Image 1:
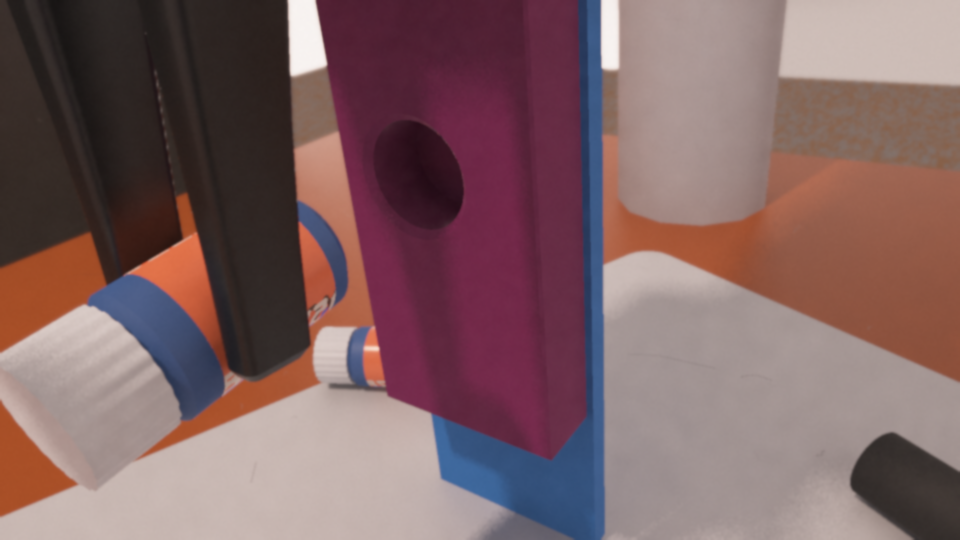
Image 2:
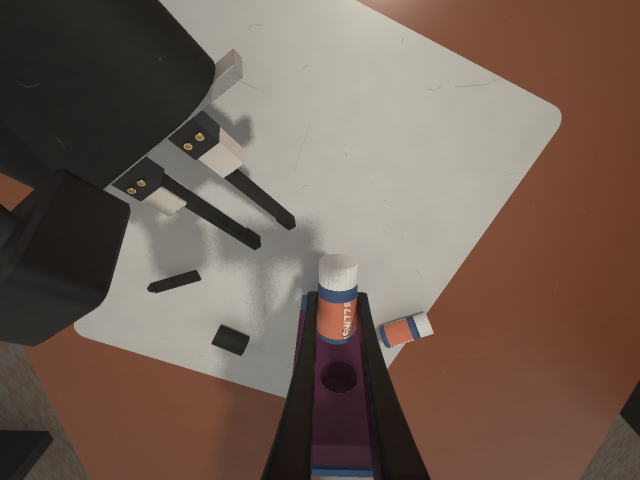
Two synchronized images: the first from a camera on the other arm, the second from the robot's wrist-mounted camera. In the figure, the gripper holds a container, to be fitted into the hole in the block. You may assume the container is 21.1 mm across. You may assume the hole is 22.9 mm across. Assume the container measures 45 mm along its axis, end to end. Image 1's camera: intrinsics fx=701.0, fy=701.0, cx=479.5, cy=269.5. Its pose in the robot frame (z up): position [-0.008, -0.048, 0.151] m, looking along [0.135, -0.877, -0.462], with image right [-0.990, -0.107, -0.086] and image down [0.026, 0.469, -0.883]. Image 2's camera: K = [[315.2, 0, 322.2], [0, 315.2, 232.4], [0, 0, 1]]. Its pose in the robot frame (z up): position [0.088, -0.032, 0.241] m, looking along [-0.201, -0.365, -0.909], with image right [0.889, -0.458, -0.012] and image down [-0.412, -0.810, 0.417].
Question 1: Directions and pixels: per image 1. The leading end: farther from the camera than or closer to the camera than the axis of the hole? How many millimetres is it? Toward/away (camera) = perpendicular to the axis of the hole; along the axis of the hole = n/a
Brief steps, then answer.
Image 1: leading end at (307, 244), hole at (411, 179)
Image 2: leading end at (336, 334), hole at (339, 374)
Let g be the gap along the axis, d the offset away from image 1's camera, and s the offset downward in image 1
s ≈ 1.5 mm
In image 1 it looks 20.1 mm out along the axis: 0.71 g + 0.7 d - 0.01 s = 20.1
In image 2 it looks -3.0 mm across the axis (right is positive): 0.84 d - 0.54 s = -3.0
Solving: g = 30.9 mm, d = -2.6 mm
Answer: 2.6 mm closer

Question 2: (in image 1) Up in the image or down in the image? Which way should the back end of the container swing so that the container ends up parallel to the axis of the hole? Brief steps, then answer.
Leading end at (307, 244)
30 mm back along its center line: (150, 353)
If it were straight, that would be at (141, 334)
The difference has a component of 20.8 px down in the image
At about 7.52 px/mm, that's 20.8 / 7.52 = 2.8 mm
Its back end leans asin(2.8 / 30) = 5° that way, so its leading end points up in the image
Answer: Up

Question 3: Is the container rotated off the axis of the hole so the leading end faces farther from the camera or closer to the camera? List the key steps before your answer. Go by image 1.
If it were straight, the container would be seen about 55° from end-on
It's seen about 58° from end-on
Its back end leans 58 - 55 = 3° farther from the camera, so its leading end points closer to the camera
Answer: Closer
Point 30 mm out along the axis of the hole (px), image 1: (298, 239)
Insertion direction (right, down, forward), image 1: [0.56, -0.43, 0.71]
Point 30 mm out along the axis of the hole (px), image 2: (341, 336)
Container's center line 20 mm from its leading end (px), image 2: (337, 303)
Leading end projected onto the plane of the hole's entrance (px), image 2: (334, 374)
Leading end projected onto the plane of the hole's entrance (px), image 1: (423, 181)
